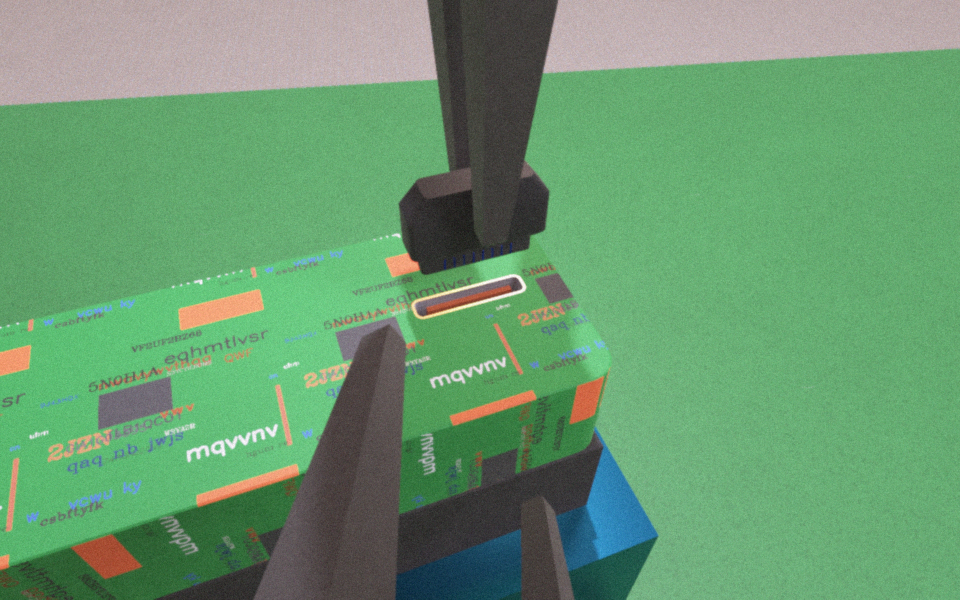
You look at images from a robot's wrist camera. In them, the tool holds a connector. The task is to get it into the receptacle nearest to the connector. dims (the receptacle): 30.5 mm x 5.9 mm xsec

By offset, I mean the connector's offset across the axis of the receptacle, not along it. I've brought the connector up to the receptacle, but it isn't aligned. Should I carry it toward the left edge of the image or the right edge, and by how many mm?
The left edge, 1.3 mm
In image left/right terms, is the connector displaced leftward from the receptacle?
No
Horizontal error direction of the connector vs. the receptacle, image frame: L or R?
R
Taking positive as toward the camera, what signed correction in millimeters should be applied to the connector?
+3.6 mm
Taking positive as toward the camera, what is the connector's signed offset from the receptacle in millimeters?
-3.6 mm
